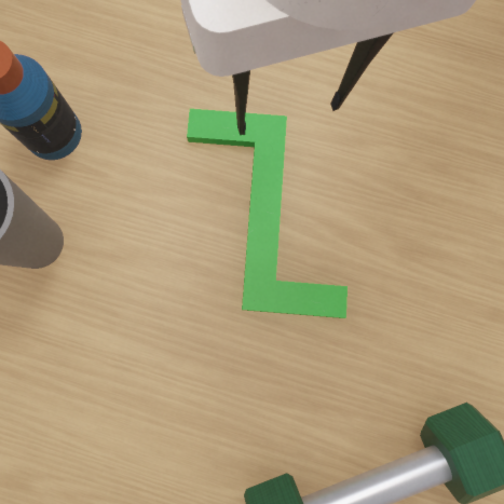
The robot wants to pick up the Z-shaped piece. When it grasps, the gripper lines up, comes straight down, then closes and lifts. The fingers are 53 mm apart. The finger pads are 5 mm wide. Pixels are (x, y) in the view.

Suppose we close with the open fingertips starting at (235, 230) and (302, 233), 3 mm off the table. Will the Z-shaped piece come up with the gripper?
Yes
